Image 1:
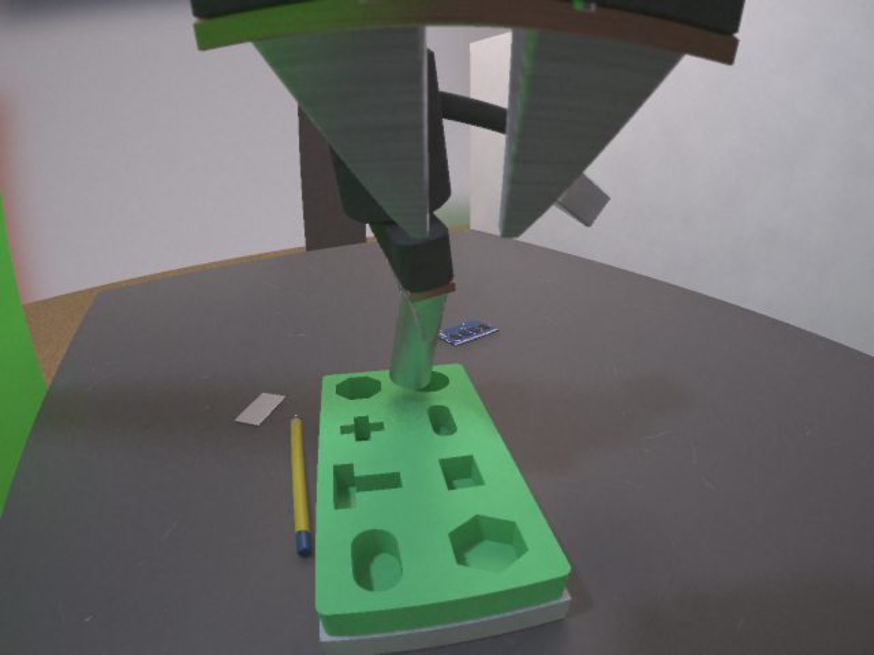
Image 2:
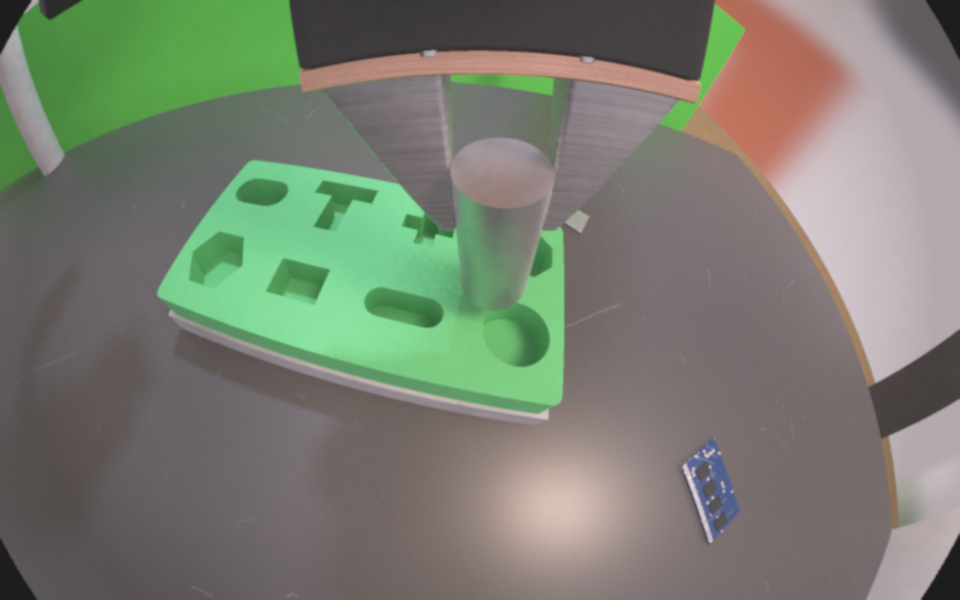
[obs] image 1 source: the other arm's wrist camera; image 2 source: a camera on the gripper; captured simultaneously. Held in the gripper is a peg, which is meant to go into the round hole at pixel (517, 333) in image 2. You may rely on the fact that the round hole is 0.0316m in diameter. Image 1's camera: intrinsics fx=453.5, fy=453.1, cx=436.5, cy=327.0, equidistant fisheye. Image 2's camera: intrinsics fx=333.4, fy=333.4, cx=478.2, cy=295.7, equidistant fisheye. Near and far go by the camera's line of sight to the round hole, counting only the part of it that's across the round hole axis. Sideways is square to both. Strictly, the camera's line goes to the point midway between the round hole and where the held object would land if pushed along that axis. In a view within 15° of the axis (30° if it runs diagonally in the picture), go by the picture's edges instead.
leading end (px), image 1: (409,376)
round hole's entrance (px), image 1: (427,381)
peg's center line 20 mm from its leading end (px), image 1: (413,351)
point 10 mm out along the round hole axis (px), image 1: (427,368)
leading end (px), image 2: (493,280)
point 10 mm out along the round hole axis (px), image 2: (524,323)
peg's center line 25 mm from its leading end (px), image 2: (496,248)
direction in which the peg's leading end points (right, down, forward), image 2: [0.00, 0.42, 0.91]
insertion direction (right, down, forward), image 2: [-0.22, 0.51, 0.83]
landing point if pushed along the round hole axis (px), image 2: (485,297)
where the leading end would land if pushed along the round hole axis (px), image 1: (410,394)

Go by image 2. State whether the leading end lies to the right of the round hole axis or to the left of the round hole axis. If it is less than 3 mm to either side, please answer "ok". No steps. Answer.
left

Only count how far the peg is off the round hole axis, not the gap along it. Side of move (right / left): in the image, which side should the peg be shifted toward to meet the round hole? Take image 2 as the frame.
Right

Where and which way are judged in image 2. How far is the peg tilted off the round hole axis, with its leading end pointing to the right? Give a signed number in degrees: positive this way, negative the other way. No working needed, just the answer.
8

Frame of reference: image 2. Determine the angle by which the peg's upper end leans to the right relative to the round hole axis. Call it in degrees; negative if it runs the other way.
-8

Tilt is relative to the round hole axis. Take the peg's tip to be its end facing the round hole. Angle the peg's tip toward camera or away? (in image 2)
toward

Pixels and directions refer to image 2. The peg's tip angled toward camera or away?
away

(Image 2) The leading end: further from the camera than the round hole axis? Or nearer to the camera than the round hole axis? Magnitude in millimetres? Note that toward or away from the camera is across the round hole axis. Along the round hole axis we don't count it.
8 mm further

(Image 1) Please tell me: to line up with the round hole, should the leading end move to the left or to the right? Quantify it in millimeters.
12 mm right

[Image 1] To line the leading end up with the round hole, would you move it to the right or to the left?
right
